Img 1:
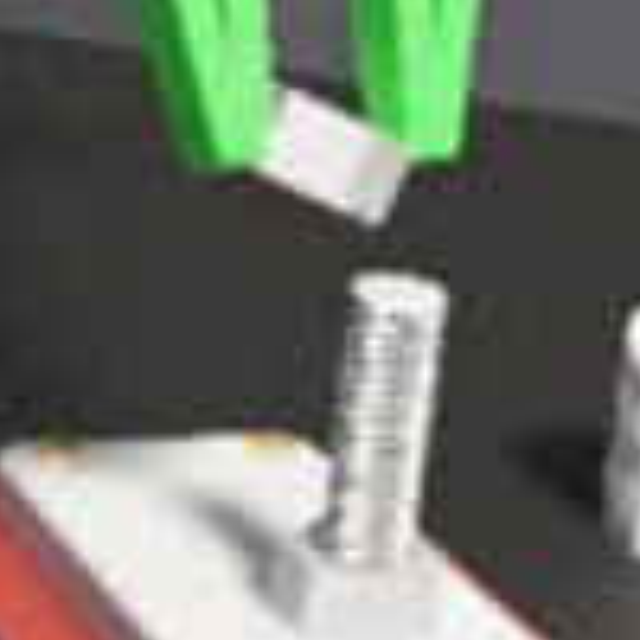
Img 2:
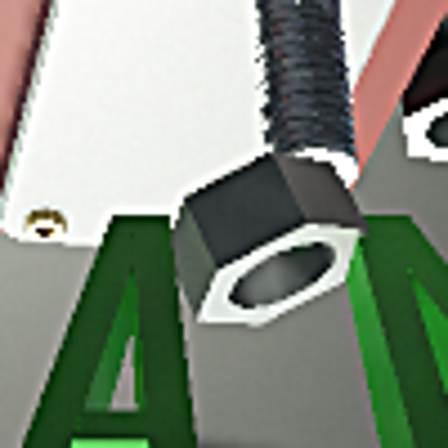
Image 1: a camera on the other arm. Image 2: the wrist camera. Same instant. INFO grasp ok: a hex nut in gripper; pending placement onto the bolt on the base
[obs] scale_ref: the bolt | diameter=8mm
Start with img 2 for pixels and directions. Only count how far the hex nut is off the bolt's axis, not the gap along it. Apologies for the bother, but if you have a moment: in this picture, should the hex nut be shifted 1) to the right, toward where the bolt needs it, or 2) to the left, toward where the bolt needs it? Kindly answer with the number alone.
1

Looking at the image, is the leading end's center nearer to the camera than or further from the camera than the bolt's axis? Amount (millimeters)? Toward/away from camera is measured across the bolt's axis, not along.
8.1 mm nearer

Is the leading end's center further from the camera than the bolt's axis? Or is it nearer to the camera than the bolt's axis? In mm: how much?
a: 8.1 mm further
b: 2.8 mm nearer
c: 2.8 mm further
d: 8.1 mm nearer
d

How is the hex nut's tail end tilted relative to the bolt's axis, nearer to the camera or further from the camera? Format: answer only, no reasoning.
Further

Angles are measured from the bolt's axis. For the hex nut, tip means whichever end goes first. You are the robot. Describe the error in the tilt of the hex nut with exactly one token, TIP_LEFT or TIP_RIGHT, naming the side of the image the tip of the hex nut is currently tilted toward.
TIP_LEFT

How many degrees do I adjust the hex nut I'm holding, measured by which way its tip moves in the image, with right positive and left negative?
20°
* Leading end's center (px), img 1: [299, 186]
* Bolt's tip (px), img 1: [399, 289]
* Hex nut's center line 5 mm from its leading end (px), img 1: [324, 133]
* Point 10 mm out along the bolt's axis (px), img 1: [415, 174]
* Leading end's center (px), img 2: [247, 202]
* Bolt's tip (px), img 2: [312, 174]
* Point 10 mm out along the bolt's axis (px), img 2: [323, 281]
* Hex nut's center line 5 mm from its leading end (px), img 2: [273, 256]
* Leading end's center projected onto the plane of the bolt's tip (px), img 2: [241, 126]
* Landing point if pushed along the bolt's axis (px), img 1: [288, 267]
